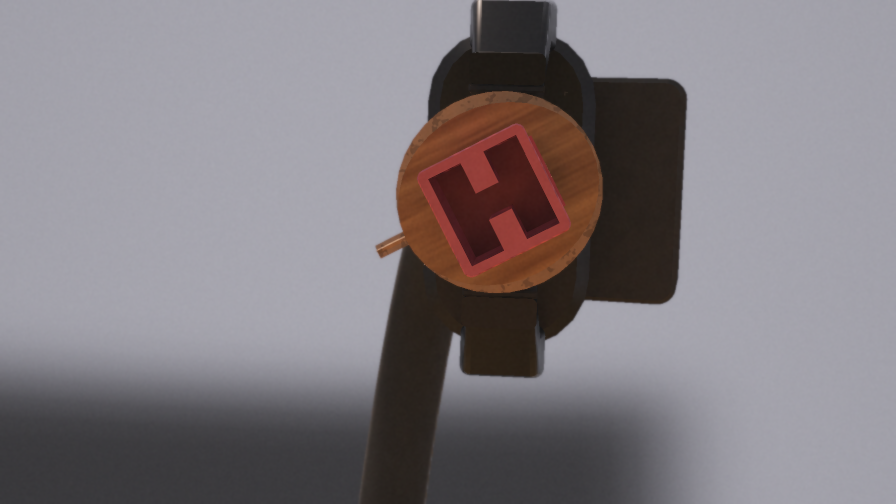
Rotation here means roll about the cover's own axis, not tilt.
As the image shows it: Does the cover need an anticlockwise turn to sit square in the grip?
no
